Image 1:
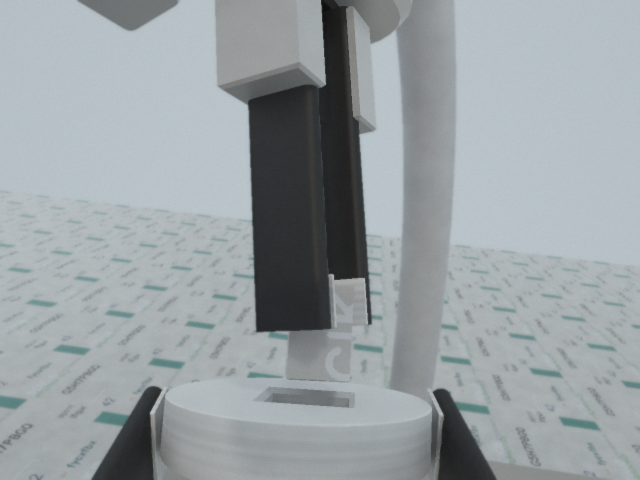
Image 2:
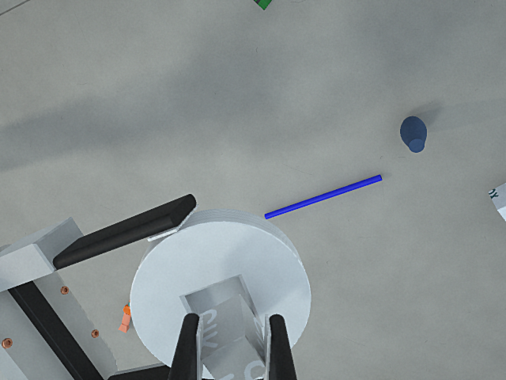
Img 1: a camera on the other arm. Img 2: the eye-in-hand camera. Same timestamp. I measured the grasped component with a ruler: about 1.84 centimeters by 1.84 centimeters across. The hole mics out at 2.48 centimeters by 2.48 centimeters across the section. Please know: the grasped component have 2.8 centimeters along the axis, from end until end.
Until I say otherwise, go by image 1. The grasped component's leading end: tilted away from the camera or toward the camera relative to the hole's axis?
Toward
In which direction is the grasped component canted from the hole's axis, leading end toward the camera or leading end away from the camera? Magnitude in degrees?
Toward, 2°
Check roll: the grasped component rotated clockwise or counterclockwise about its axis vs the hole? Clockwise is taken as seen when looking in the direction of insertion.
Counterclockwise
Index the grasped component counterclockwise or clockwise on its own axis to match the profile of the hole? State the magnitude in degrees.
Clockwise, 9°
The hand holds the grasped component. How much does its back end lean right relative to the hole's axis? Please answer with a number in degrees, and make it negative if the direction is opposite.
0
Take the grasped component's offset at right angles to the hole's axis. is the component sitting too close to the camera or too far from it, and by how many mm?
too far from the camera, 3.4 mm
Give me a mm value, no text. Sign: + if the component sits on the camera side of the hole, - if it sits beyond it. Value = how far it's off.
-3.4
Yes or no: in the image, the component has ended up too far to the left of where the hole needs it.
No
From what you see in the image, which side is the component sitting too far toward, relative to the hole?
The right
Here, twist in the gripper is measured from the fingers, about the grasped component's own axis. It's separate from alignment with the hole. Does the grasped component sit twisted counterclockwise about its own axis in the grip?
Yes
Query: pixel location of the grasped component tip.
[315, 378]
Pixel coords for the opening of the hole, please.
[307, 396]
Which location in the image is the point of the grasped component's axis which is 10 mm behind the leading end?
[317, 345]
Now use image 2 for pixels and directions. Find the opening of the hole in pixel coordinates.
[221, 311]
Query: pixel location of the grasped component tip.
[231, 319]
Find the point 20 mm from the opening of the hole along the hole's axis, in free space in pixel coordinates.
[221, 341]
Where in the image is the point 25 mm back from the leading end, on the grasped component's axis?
[234, 359]
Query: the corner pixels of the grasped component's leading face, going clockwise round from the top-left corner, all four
[202, 313], [239, 293], [259, 324], [223, 343]
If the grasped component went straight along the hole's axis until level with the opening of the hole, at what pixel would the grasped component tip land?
[231, 312]
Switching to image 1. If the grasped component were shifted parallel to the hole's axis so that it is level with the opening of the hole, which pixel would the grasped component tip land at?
[314, 394]
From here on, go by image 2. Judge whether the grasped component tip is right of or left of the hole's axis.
Right
